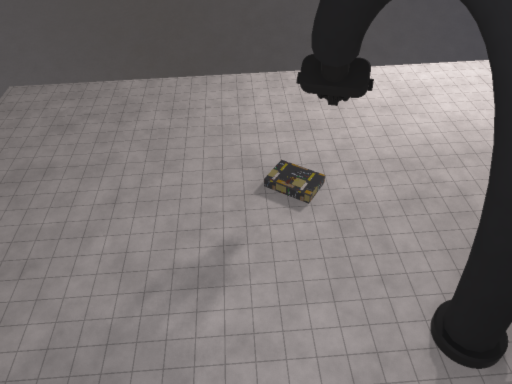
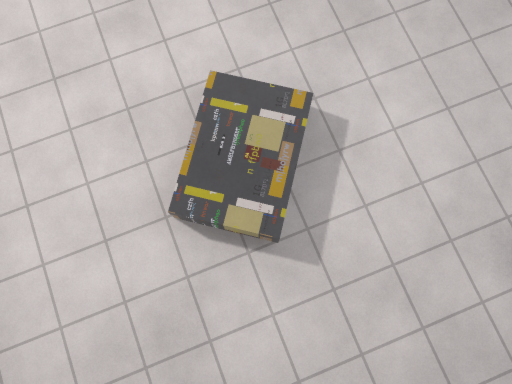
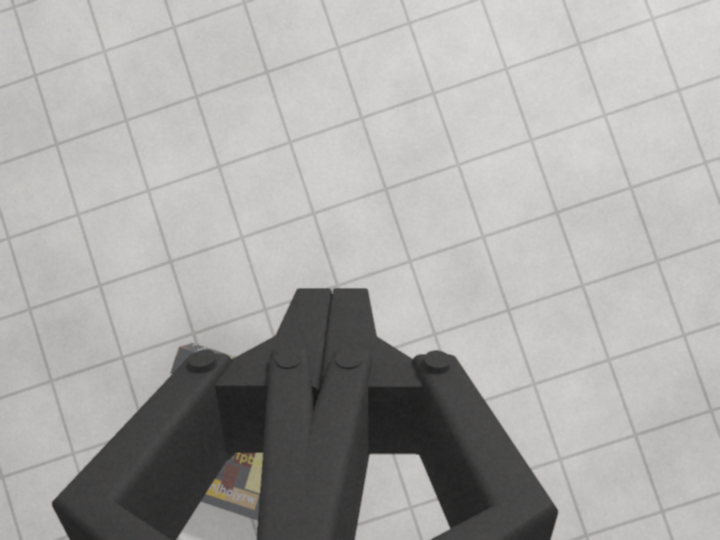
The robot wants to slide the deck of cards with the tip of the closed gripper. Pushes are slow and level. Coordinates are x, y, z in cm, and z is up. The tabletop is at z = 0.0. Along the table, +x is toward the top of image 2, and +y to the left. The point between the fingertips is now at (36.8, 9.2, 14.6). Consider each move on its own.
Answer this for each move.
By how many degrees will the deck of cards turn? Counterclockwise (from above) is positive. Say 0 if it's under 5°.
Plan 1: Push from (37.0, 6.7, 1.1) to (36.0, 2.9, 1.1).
-28
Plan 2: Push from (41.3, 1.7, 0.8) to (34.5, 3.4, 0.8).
8
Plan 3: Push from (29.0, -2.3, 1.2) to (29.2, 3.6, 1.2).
-40
